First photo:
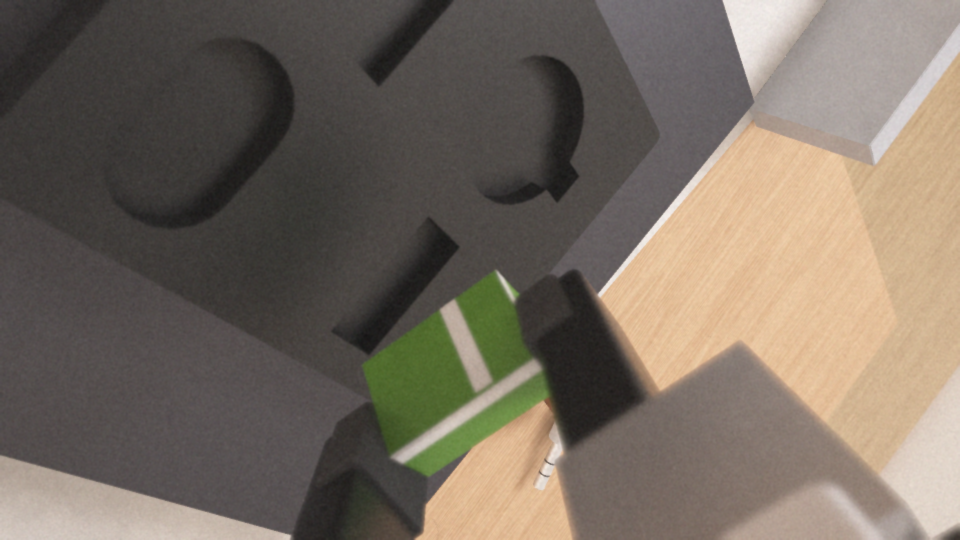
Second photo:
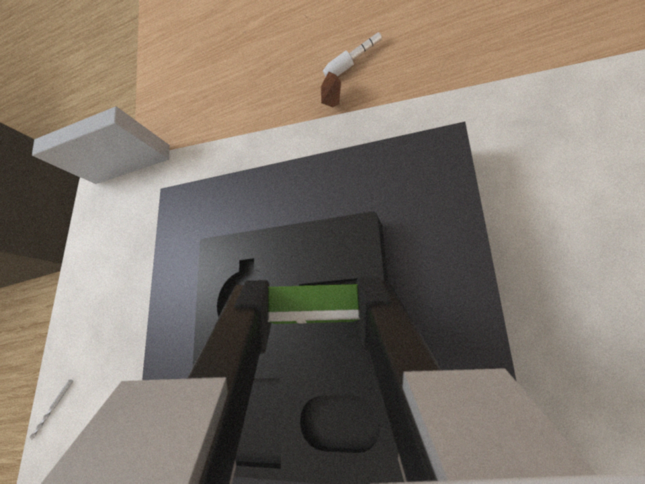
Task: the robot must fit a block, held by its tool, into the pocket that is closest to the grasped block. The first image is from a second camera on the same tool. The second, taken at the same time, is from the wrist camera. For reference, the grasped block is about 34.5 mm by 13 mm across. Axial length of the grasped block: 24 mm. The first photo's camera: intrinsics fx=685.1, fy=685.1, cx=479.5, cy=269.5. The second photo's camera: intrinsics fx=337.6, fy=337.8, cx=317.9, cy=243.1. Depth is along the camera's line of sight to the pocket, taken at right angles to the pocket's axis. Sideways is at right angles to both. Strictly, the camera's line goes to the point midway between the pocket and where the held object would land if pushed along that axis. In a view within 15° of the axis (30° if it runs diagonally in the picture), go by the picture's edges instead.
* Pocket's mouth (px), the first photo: (398, 287)
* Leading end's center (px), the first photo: (443, 329)
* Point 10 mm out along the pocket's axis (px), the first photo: (419, 306)
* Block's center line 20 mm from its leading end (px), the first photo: (474, 403)
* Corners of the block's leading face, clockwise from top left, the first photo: (365, 362), (493, 271), (519, 298), (397, 383)
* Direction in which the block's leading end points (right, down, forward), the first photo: [-0.34, -0.65, 0.68]
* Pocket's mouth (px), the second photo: (331, 294)
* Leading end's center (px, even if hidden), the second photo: (313, 308)
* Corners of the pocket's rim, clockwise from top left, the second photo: (298, 284), (364, 277), (366, 306), (299, 311)
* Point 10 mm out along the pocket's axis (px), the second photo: (325, 292)
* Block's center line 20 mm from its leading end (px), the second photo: (313, 303)
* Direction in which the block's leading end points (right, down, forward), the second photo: [-0.01, 0.27, 0.96]
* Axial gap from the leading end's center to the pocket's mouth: 30 mm
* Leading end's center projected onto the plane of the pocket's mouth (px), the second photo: (332, 312)
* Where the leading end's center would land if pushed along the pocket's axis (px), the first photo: (376, 269)
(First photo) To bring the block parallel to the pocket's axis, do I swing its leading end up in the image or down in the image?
Down
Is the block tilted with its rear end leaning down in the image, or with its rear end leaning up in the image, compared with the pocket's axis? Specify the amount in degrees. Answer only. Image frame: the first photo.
Down, 19 degrees
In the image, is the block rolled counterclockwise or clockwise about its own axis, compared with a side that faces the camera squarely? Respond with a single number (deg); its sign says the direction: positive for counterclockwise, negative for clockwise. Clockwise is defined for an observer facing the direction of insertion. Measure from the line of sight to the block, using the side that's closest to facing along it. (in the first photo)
+18
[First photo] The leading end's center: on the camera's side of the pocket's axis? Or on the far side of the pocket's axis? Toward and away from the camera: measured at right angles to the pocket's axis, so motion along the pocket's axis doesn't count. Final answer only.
Camera's side
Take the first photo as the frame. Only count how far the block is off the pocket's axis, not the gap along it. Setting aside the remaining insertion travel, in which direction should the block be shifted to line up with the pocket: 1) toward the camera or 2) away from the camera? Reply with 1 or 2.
2
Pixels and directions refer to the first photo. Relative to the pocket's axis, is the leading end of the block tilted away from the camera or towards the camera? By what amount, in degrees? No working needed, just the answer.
0 degrees
